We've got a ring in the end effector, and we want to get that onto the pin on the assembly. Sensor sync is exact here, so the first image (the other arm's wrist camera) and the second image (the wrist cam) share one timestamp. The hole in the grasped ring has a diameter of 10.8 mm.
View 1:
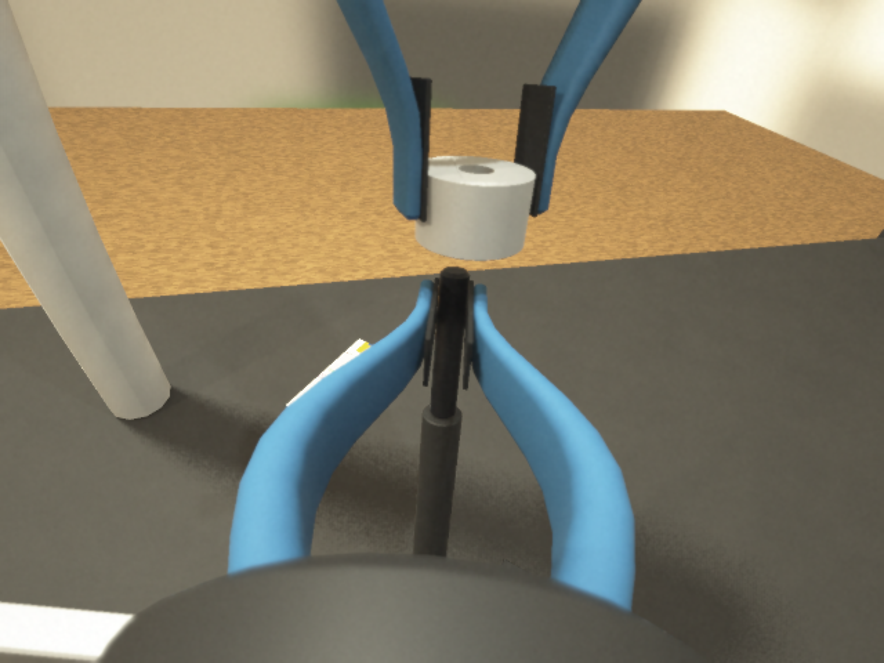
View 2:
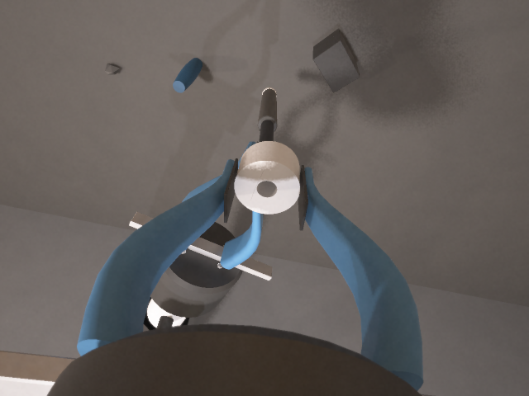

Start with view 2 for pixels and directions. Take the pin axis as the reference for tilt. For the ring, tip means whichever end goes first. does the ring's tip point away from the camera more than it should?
no

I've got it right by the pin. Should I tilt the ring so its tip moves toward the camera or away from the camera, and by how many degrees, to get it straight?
Tip away from the camera, 5°

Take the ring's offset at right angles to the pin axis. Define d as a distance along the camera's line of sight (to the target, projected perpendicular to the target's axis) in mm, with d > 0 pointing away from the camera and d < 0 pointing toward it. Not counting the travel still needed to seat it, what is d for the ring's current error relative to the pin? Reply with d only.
2.2

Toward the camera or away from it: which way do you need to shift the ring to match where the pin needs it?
Toward

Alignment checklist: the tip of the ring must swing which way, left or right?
left

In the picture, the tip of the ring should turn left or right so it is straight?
left

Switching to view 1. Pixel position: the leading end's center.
[469, 238]

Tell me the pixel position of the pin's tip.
[455, 270]

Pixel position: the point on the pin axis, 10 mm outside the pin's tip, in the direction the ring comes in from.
[458, 240]

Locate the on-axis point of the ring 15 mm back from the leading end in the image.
[474, 191]

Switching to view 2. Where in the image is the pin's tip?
[265, 156]

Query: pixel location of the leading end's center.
[269, 167]

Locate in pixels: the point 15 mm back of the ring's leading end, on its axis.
[267, 182]

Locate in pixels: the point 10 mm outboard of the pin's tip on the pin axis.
[264, 163]

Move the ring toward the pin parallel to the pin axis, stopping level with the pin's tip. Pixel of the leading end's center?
[269, 159]

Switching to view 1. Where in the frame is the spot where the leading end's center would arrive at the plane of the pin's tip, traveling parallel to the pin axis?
[466, 271]

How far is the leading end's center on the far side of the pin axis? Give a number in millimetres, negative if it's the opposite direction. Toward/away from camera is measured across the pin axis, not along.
-0.6
